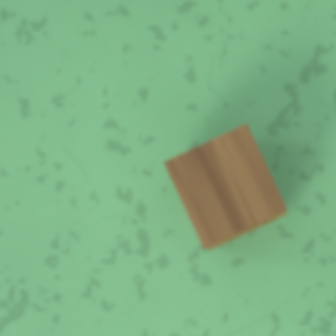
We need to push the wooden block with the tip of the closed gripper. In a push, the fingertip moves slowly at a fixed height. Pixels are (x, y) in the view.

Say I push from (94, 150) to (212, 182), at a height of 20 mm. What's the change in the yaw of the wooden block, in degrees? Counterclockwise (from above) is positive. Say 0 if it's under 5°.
-8
